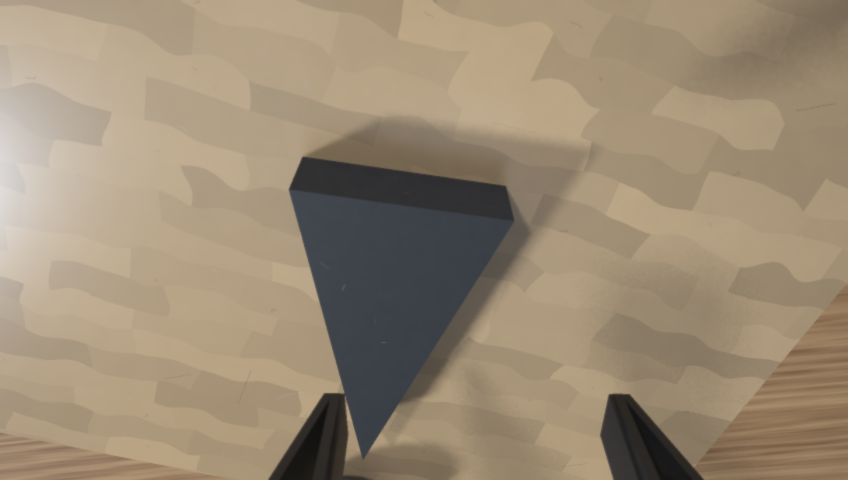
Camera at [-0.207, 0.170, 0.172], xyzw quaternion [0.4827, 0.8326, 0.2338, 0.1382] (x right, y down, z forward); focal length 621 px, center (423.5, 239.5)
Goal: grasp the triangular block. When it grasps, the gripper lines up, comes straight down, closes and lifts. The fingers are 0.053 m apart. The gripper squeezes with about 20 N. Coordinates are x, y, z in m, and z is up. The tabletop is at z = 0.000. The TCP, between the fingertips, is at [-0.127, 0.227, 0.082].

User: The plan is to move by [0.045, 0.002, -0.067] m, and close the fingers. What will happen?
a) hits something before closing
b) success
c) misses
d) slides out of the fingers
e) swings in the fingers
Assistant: b
